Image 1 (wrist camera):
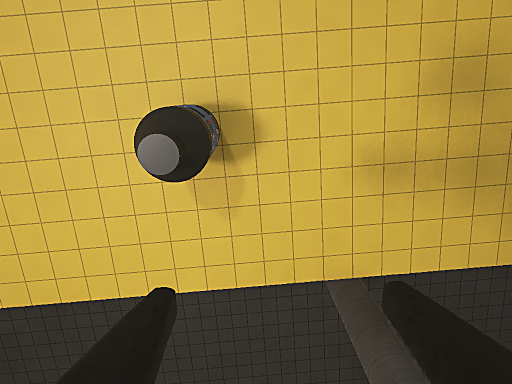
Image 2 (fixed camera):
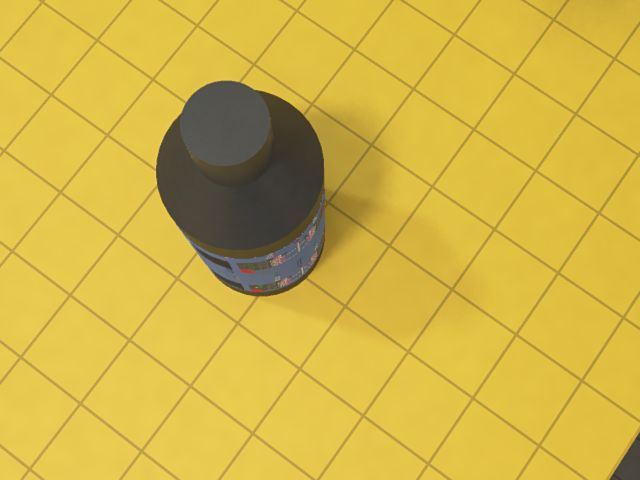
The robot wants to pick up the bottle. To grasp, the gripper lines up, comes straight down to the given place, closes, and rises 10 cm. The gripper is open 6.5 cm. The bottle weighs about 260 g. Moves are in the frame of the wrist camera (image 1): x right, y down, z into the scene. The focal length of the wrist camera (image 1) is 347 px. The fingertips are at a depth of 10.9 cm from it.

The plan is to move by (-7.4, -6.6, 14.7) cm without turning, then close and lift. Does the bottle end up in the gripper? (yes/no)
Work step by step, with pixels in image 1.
Open fingertips: (120, 148) and (209, 147)
Their height above the table: 13.2 cm
Way in: clear.
The fingers overlap it by 2.4 cm from their tips.
Width at the pads: 2.7 cm
Once gripped, the pads press on it head-on.
Weight: about 260 g
Center of mass: (182, 139), 0.2 cm horizontally from the middle of where it's gripped
The pads can hold that.
Answer: yes
